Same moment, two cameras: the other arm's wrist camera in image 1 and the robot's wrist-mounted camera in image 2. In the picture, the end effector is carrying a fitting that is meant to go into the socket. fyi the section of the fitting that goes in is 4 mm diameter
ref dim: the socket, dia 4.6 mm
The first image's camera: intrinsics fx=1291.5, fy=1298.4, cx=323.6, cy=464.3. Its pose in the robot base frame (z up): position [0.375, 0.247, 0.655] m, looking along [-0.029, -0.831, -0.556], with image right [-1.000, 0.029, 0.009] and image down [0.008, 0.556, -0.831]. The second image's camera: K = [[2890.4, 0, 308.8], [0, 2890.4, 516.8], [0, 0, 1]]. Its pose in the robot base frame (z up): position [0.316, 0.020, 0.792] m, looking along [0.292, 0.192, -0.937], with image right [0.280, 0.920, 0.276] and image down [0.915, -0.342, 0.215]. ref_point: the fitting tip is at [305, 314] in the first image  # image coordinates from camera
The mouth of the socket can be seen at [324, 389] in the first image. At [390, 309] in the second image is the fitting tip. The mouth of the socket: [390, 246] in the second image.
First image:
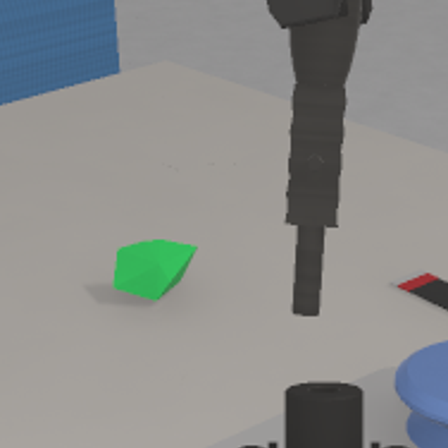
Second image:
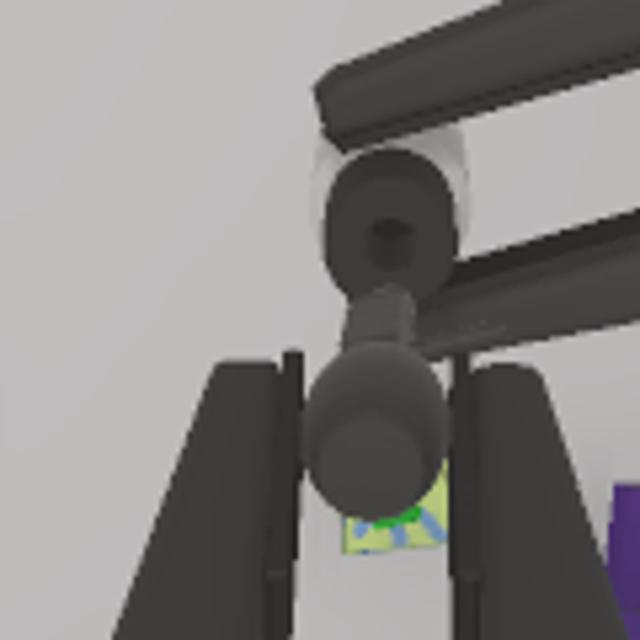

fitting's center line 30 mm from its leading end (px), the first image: [319, 100]
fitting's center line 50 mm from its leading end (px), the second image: [373, 447]
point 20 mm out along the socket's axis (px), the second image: [390, 302]
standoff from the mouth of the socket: 11.1 mm
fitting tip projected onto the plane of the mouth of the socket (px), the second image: [390, 278]
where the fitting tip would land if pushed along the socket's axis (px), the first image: [305, 388]
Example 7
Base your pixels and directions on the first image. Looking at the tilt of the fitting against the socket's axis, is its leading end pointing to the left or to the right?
left
